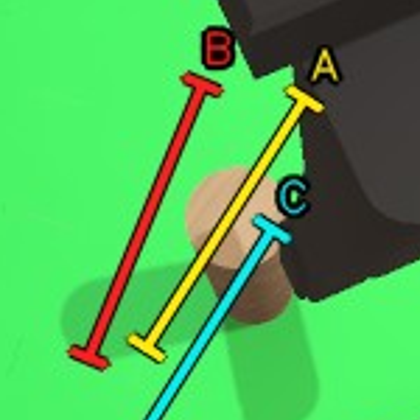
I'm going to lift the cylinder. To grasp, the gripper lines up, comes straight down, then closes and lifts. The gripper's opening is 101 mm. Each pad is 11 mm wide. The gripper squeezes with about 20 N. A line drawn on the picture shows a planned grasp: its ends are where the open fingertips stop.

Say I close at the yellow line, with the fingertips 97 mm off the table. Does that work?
Yes
